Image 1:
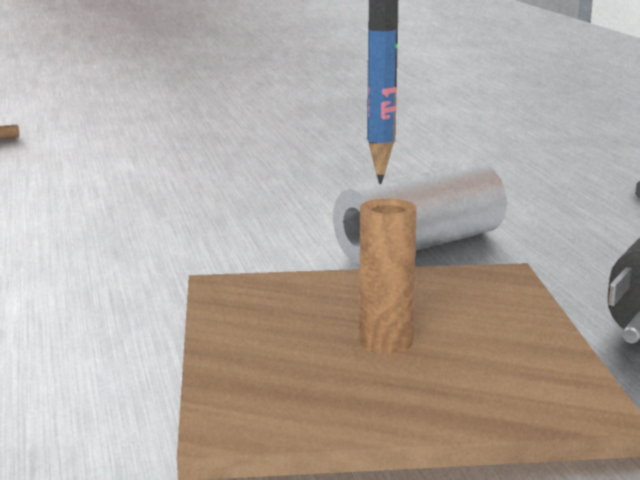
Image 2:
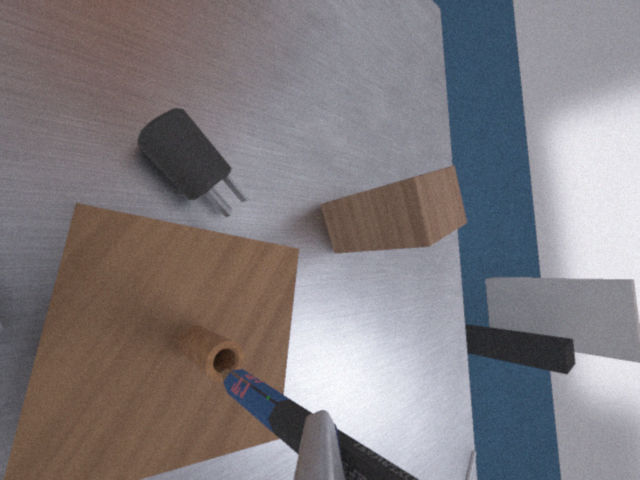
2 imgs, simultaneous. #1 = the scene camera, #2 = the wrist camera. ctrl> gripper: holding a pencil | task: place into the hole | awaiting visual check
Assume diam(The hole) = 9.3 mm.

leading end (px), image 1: (380, 183)
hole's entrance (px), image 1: (388, 207)
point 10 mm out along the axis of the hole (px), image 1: (389, 171)
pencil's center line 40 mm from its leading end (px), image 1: (382, 36)
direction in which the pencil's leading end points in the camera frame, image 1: [0.00, 0.94, 0.34]
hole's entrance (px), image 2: (225, 361)
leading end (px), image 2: (221, 370)
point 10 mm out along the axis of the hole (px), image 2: (236, 367)
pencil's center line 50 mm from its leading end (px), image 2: (300, 429)
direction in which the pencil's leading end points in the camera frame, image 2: [-0.64, 0.09, 0.77]
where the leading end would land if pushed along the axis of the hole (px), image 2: (216, 366)
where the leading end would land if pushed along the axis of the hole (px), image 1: (379, 203)
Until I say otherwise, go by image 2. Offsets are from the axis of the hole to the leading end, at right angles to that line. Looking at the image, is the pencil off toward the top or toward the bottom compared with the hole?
It's off toward the bottom of the image.
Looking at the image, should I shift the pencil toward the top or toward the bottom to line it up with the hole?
Shift it toward the top of the image.
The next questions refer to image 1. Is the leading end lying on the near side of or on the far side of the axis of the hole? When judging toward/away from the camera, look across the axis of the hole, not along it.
far side
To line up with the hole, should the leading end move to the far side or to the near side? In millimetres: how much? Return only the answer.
near side, 3.1 mm
